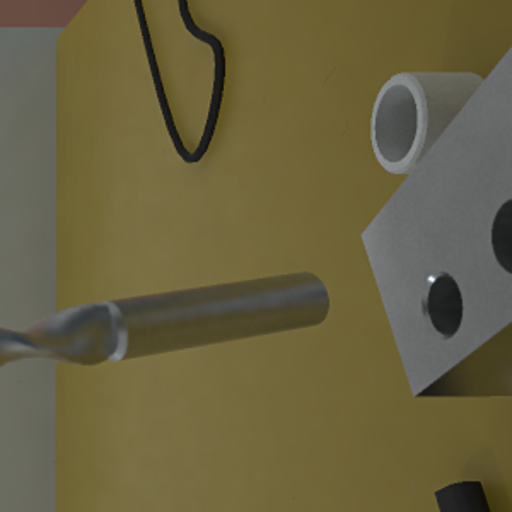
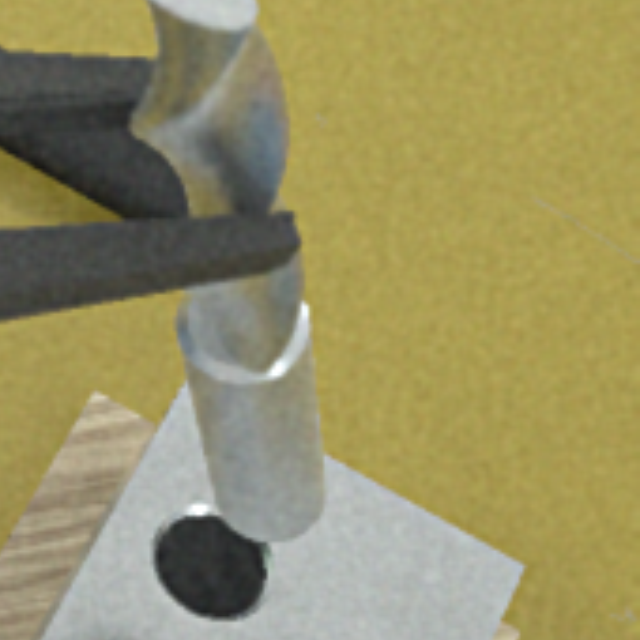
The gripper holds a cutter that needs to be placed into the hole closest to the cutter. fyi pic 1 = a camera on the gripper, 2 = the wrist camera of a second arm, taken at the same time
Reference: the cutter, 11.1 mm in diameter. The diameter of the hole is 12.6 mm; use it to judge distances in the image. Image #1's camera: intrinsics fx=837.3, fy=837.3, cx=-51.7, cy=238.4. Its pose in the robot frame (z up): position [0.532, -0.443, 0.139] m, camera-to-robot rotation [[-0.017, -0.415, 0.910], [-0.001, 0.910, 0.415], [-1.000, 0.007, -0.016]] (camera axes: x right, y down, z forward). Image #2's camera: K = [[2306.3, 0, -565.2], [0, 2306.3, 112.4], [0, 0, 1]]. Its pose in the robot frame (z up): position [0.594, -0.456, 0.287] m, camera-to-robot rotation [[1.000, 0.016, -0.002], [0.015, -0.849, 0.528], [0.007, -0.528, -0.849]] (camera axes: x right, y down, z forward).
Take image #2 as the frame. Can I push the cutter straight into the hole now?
No. Swing the cutter's rear end 21° right and 3° up in the image, pivoting on its leading end. Move the cutter 3 mm right and 4 mm up in the image. Then slide it straight in.
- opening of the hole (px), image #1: (441, 305)
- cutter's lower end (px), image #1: (311, 298)
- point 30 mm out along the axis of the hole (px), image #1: (298, 306)
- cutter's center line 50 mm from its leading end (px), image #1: (99, 332)
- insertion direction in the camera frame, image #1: [1.00, -0.01, 0.02]
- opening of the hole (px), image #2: (213, 562)
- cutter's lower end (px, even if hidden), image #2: (269, 494)
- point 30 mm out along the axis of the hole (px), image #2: (297, 458)
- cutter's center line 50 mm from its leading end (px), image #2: (240, 313)
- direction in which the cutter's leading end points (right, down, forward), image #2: [0.35, 0.45, 0.82]
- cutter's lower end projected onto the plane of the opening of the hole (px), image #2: (189, 593)
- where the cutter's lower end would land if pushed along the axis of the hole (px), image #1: (455, 297)
